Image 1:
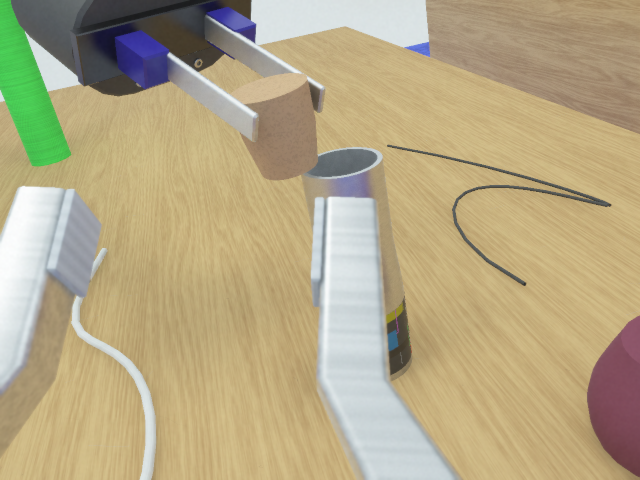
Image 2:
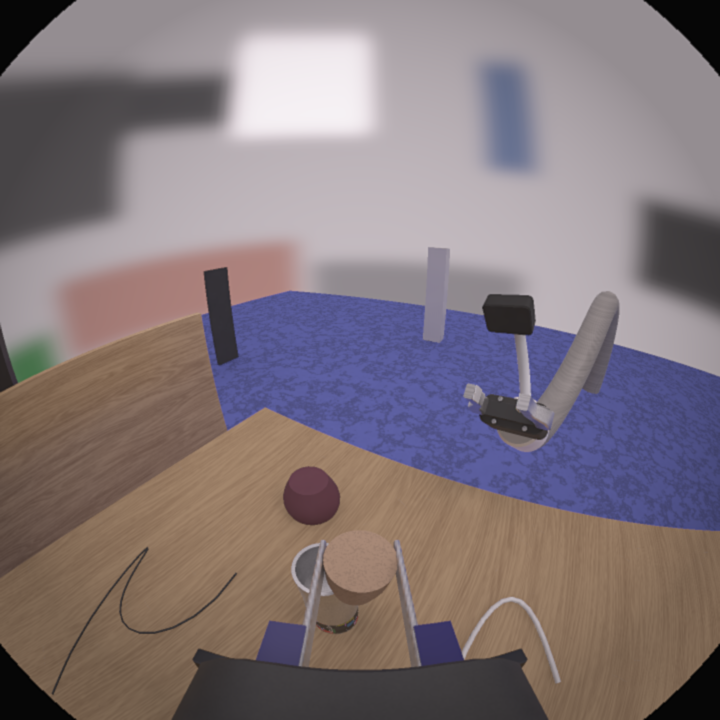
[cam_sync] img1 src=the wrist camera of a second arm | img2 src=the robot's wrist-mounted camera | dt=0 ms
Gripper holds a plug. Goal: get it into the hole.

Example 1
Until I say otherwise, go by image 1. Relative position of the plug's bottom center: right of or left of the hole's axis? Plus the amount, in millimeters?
22.8 mm left
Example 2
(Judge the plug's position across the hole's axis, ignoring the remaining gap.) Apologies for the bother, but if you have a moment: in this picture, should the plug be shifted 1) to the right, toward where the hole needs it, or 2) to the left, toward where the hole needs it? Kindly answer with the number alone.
1
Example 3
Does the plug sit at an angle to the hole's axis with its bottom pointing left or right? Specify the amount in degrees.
4 degrees right
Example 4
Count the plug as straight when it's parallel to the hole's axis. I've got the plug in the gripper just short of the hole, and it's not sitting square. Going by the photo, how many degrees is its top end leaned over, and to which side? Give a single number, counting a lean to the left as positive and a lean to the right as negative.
4°
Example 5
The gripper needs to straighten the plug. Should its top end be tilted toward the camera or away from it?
away
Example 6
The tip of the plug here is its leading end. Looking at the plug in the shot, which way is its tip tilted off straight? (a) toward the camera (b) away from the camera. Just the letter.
b
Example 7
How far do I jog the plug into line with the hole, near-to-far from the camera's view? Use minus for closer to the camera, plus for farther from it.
+3.0 mm
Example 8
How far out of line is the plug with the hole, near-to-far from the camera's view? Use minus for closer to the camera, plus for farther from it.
-3.0 mm
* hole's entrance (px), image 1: [340, 162]
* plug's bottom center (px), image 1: [289, 166]
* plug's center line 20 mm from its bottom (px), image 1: [277, 124]
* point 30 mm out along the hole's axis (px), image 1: [329, 96]
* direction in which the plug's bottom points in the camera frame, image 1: [0.23, 0.84, 0.50]
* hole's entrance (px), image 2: [322, 568]
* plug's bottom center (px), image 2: [355, 585]
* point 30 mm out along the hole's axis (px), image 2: [317, 545]
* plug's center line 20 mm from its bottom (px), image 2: [358, 572]
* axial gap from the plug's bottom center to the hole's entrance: 3.5 mm
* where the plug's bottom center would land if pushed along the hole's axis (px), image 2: [355, 587]
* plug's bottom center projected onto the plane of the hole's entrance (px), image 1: [291, 173]
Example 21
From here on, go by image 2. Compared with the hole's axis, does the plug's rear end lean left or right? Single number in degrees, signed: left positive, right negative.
-5
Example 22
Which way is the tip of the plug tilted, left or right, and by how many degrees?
Left, 5 degrees
